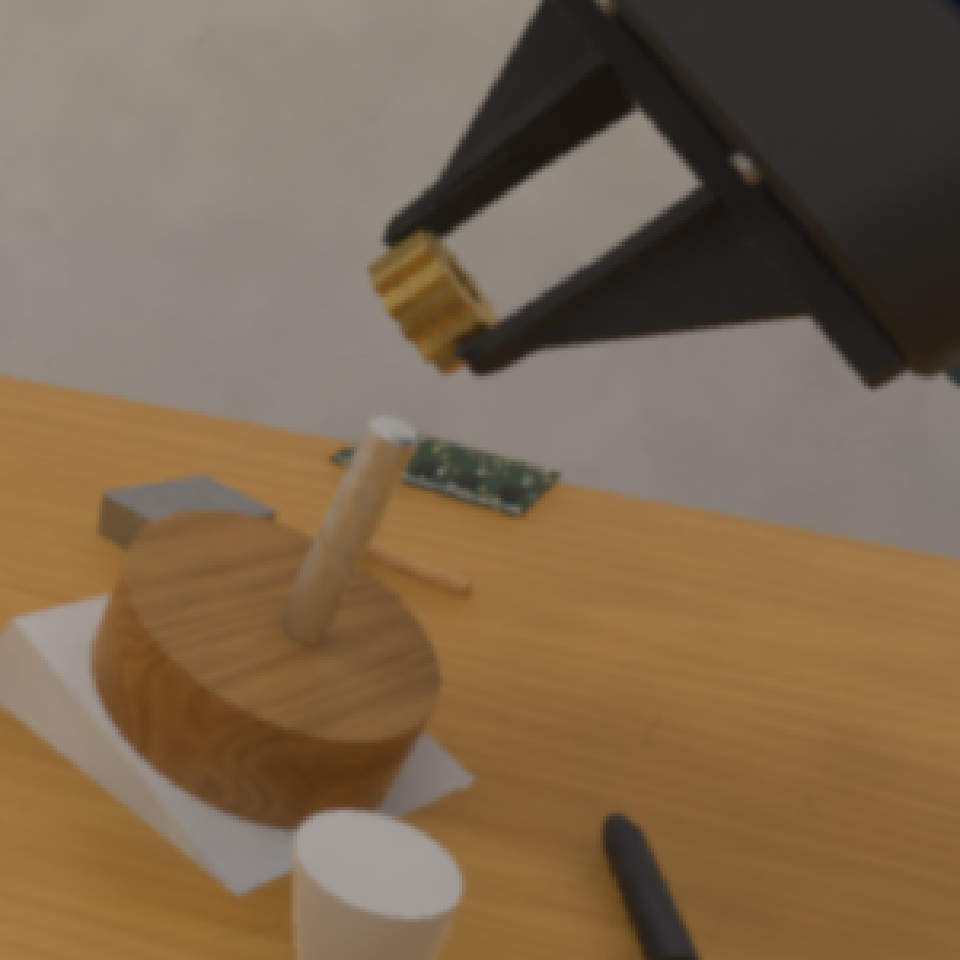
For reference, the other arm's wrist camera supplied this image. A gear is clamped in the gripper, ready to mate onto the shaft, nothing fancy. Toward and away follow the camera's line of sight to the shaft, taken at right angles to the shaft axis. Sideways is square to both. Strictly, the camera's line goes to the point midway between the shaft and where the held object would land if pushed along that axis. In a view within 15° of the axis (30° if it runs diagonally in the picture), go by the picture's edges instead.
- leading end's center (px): (408, 319)
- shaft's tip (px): (396, 426)
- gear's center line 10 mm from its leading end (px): (457, 286)
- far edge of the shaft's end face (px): (399, 419)
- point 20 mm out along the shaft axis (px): (441, 329)
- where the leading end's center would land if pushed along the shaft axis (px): (367, 408)

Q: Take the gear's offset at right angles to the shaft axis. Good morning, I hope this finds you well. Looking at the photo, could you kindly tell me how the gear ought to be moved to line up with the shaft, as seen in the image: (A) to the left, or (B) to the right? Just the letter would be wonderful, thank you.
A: B

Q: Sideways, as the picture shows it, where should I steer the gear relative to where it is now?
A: Further right

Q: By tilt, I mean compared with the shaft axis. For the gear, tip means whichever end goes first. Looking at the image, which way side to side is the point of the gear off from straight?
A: Left

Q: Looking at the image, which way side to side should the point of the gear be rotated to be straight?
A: Right
